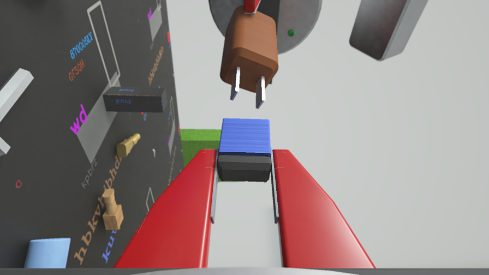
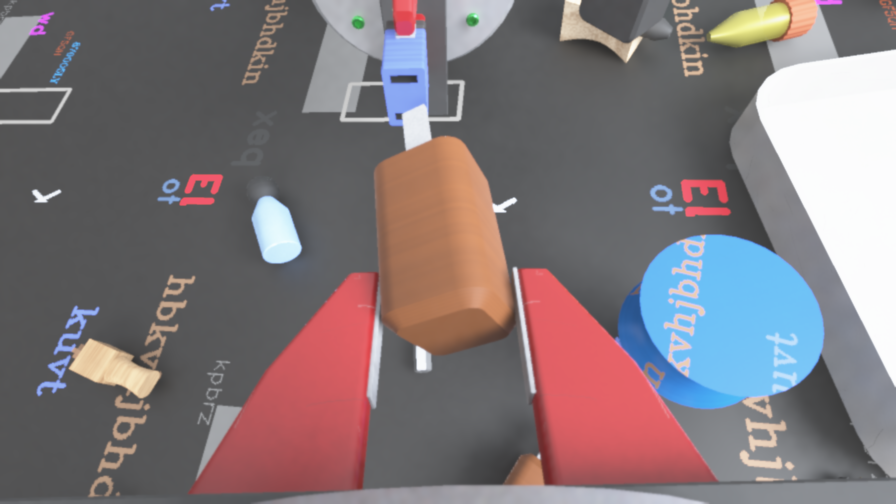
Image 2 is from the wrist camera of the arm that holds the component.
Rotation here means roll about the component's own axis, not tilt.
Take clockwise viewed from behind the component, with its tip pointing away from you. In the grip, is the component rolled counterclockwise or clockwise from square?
Counterclockwise
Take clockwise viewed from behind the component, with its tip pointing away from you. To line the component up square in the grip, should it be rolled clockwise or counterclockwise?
Clockwise
